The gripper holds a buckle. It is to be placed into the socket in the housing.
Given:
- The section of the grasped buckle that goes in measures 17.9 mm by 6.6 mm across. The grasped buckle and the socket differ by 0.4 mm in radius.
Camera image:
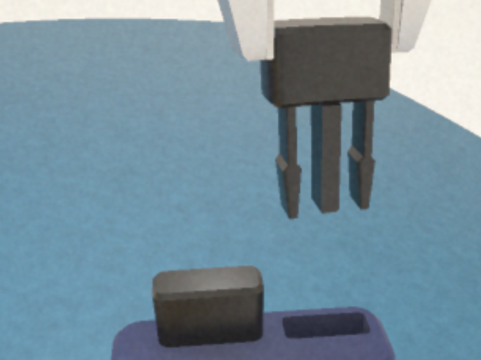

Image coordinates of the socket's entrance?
[326, 325]
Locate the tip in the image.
[324, 206]
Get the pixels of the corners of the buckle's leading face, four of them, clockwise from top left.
[280, 203], [357, 194], [369, 209], [289, 219]
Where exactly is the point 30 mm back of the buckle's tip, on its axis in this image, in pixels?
[325, 55]
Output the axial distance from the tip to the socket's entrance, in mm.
26.6 mm
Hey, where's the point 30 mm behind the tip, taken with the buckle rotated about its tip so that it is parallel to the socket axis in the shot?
[335, 56]
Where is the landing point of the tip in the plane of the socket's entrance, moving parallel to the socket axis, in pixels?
[315, 312]
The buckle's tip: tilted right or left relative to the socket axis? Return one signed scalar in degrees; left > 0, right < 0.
-3
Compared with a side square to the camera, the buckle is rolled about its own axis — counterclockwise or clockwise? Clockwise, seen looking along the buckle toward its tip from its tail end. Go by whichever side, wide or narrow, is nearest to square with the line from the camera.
Counterclockwise
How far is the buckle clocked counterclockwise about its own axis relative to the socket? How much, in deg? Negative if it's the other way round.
6
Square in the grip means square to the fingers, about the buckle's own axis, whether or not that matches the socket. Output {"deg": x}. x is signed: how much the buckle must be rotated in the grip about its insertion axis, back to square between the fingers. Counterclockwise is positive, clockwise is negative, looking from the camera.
{"deg": 11}
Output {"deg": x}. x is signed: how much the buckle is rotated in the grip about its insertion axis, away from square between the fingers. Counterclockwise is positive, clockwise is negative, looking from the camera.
{"deg": -11}
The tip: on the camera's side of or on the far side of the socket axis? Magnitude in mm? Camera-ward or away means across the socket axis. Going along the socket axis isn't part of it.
Far side, 4.1 mm
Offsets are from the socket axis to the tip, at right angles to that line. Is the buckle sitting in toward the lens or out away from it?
out
